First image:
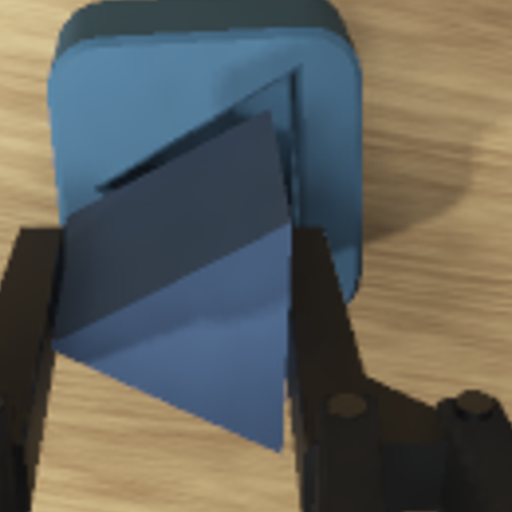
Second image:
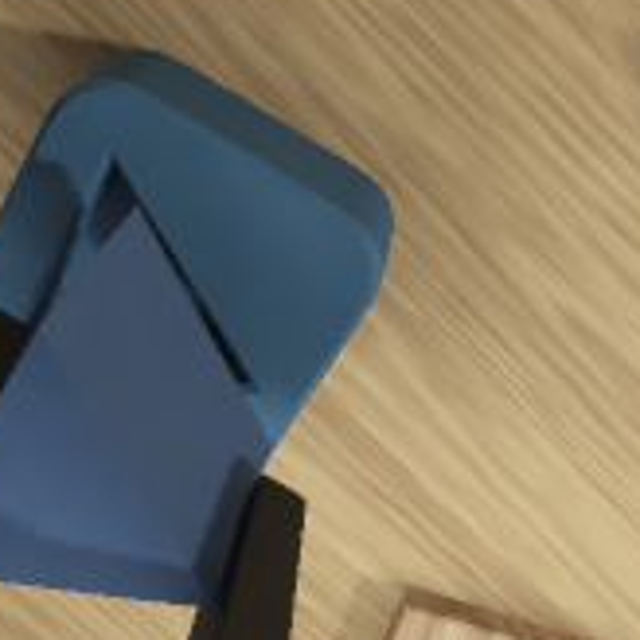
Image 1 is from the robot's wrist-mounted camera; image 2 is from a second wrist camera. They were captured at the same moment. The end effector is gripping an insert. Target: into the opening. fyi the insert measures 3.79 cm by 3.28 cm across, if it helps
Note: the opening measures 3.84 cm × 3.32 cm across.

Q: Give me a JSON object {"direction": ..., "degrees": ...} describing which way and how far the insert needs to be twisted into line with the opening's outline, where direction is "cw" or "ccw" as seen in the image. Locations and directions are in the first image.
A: {"direction": "ccw", "degrees": 3}

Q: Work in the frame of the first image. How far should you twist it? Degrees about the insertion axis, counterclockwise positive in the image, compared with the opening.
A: +3

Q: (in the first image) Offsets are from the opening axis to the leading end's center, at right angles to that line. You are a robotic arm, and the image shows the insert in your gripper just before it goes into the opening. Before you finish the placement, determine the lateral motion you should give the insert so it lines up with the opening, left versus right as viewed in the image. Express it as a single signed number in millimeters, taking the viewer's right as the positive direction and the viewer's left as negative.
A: +6 mm
